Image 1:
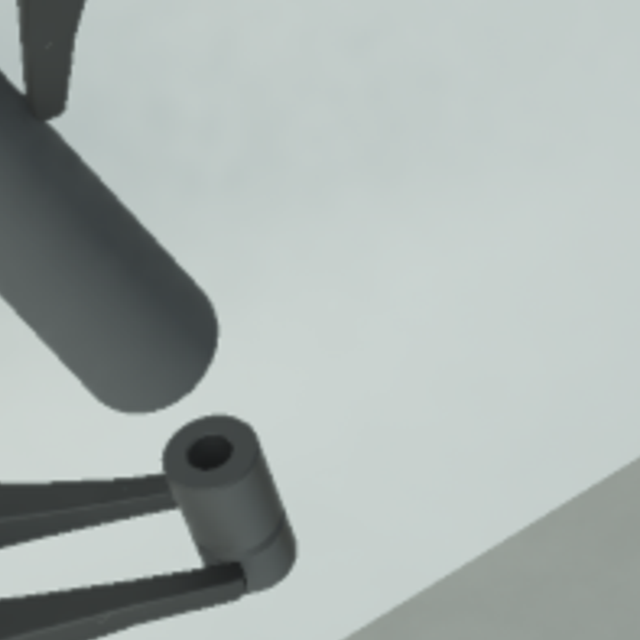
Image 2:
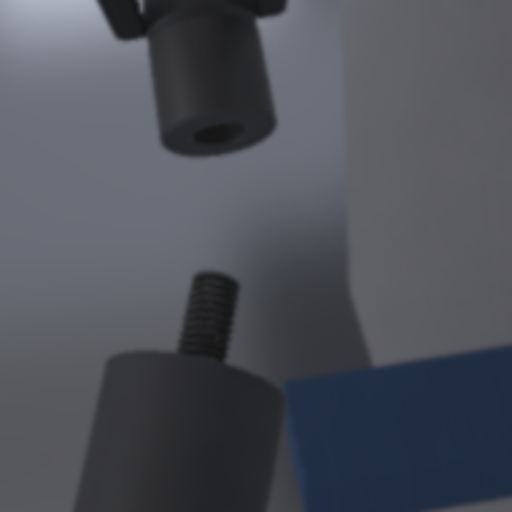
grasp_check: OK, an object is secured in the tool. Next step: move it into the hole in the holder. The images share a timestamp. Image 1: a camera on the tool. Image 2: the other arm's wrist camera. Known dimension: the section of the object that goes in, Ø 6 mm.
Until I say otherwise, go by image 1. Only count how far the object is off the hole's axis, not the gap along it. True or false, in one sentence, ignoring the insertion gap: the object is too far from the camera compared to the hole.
False, it is not too far from the camera.
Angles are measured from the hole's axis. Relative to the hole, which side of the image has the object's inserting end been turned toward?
Right
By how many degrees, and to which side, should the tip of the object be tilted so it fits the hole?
11.8° to the left
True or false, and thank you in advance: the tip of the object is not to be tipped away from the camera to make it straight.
True
